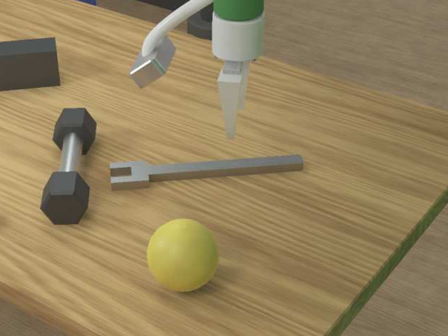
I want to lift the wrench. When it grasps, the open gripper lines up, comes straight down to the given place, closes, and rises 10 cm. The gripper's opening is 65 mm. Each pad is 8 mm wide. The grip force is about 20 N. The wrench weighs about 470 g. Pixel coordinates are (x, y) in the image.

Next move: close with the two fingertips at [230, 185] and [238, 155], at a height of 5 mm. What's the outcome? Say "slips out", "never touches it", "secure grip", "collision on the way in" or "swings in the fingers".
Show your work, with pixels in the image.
Way in: clear.
The fingers overlap it by 7 mm from their tips.
Width at the pads: 22 mm
Once gripped, the pads press on it about 15° from head-on.
Weight: about 470 g
Center of mass: [198, 170], 45 mm horizontally from the middle of where it's gripped
That's more twist than the pads can resist.
Answer: swings in the fingers
